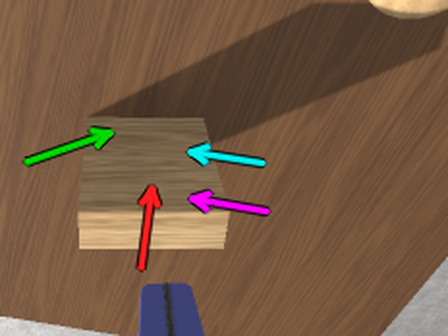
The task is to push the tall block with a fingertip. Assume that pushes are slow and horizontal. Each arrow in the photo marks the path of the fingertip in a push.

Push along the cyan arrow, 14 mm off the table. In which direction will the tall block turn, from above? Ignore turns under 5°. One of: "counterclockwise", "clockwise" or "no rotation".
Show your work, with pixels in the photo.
The push goes from (262, 163) to (191, 152).
In the photo, it goes mostly left.
The center of mass is at (147, 176). Projected to the push's height, it's at (145, 146).
The push's line passes through the center of mass.
Pushing left, through the center of mass, slides it with almost no turn.
Answer: no rotation
